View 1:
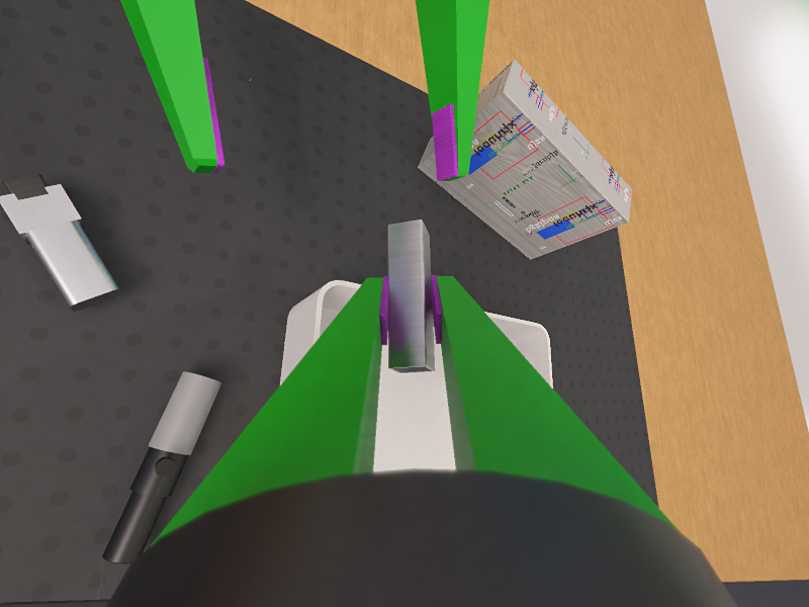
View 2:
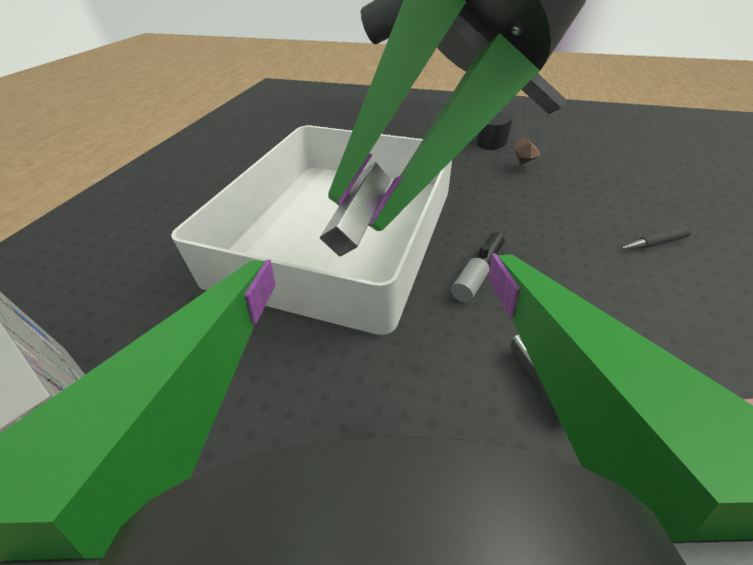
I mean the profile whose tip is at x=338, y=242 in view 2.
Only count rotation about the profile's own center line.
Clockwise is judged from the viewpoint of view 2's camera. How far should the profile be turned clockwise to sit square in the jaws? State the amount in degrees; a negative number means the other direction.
-15
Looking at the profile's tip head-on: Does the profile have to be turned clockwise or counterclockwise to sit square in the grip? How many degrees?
Counterclockwise, 15 deg
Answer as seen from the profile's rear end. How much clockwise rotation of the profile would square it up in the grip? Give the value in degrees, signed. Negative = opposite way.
15
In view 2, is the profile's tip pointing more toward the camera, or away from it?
Toward
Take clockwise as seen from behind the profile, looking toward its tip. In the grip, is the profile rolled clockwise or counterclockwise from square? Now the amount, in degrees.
Counterclockwise, 15 deg
